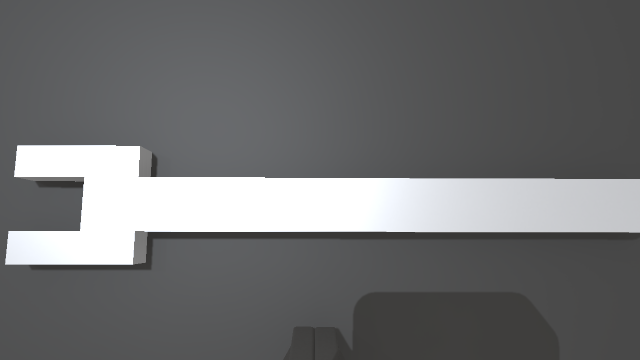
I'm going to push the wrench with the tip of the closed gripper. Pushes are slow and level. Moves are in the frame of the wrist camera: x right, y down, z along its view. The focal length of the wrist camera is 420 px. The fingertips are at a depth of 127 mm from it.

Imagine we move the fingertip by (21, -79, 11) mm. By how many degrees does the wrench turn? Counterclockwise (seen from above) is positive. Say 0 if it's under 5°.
26
